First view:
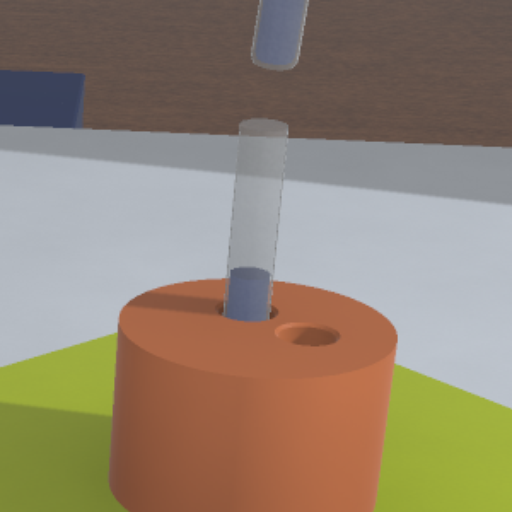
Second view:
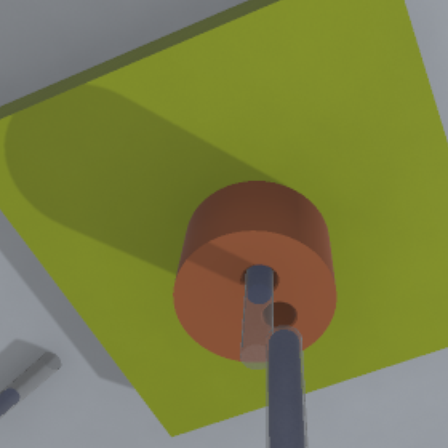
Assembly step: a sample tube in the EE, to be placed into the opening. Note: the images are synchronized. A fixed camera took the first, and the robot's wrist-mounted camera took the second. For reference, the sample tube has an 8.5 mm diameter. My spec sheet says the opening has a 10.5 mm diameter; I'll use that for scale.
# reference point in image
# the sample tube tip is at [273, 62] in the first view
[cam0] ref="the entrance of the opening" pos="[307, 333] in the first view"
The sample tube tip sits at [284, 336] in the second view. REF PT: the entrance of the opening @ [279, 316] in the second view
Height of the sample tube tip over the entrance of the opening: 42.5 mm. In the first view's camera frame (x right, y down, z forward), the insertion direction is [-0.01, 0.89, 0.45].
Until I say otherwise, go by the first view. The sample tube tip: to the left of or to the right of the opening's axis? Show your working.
Tip at [273, 62], opening at [307, 333]
Gap along the axis ≈ 42.5 mm
Pushed straight in, it lands at [252, 283]
Its miss has a component of 59.9 px left
Scale that way ≈ 5.48 px/mm
Offset = 59.9 / 5.48 = 10.9 mm
So: Left

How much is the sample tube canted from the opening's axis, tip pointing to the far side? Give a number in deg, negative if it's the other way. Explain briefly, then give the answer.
Tip at [273, 62]
10 mm back along its center line: [282, 9]
If it were straight, that would be at [278, 7]
The difference has a component of 1.3 px to the near side
At about 1.2 px/mm, that's 1.3 / 1.2 = 1.1 mm
Its tail end leans asin(1.1 / 10) = 6° that way, so its tip points to the far side
So: 6

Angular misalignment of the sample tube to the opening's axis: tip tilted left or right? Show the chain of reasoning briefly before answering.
Tip at [273, 62]
10 mm back along its center line: [282, 9]
If it were straight, that would be at [278, 7]
The difference has a component of 3.9 px right
At about 5.67 px/mm, that's 3.9 / 5.67 = 0.7 mm
Its tail end leans asin(0.7 / 10) = 4° that way, so its tip points left
So: Left

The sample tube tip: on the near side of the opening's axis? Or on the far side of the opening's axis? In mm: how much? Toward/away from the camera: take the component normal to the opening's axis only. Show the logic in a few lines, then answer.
The first view: tip at [273, 62], opening at [307, 333]
The second view: tip at [284, 336], opening at [279, 316]
Let g be the gap along the axis, d the offset away from the first view's camera, and s the offset to the right in the first view
s ≈ -10.9 mm
In the first view it looks 48.3 mm out along the axis: 0.93 g + 0.36 d + 0.01 s = 48.3
In the second view it looks 4.8 mm out along the axis: 0.61 g - 0.71 d + 0.36 s = 4.8
Solving: g = 42.6 mm, d = 24.3 mm
So: Far side, 24.3 mm
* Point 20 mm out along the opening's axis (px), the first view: [319, 227]
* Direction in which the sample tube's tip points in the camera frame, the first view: [-0.05, 0.83, 0.56]
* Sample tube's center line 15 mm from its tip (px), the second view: [285, 386]
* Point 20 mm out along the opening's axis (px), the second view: [279, 358]
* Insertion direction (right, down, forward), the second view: [-0.05, -0.54, 0.84]
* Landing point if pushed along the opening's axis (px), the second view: [282, 243]

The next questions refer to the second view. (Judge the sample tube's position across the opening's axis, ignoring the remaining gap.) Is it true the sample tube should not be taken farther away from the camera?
No

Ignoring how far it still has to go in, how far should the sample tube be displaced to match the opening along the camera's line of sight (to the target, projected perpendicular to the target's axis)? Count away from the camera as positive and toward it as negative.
+26.7 mm
